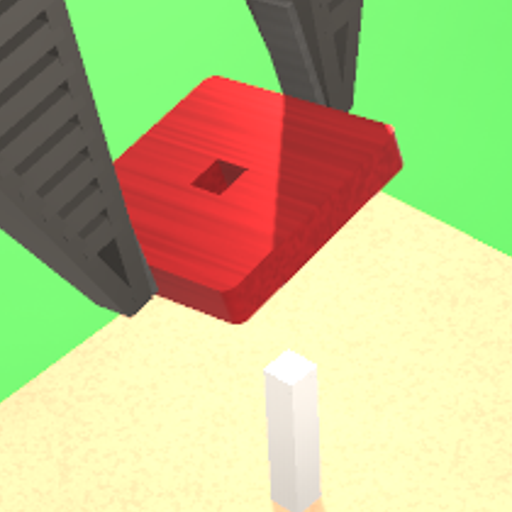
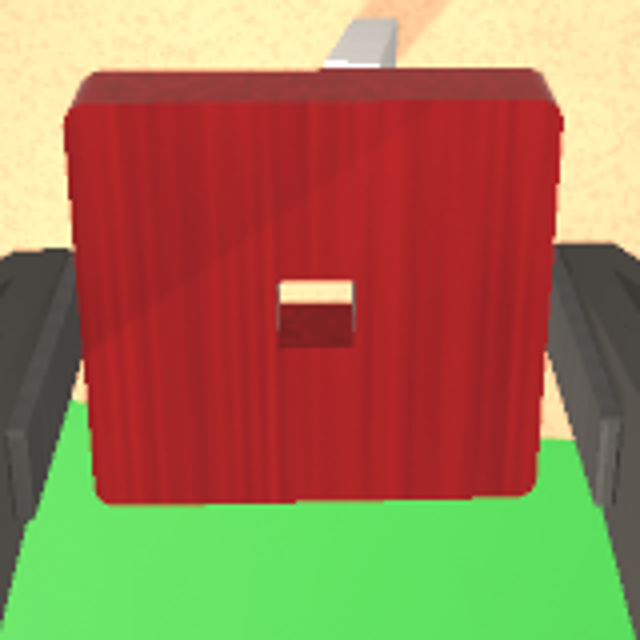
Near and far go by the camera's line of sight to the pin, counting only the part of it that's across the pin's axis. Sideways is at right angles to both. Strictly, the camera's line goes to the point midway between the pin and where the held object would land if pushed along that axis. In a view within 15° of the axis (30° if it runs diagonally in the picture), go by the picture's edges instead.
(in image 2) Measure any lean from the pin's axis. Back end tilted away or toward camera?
away
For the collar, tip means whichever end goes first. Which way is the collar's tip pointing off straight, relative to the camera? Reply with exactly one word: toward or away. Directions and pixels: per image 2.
toward
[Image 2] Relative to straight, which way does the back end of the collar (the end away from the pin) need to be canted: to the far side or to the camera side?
Camera side
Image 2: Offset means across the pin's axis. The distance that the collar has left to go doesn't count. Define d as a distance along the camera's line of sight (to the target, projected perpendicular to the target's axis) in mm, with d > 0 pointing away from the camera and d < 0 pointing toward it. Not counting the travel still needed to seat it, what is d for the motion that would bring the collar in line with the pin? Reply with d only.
-10
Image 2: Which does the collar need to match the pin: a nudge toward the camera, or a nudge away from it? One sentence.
It needs a nudge toward the camera.
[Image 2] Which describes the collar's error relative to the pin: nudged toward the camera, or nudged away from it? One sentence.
It's nudged away from the camera.
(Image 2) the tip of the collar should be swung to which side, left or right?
right
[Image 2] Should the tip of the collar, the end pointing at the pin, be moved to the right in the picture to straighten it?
Yes
